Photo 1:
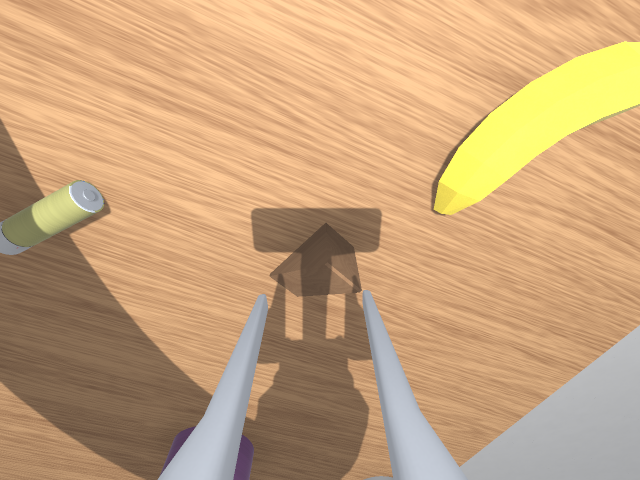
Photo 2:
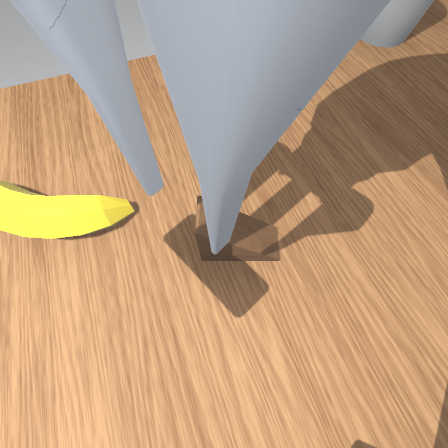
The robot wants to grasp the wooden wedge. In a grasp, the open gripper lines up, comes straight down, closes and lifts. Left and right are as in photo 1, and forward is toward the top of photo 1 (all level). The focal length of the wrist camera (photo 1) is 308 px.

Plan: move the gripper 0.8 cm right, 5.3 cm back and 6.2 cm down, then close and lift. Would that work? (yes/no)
no
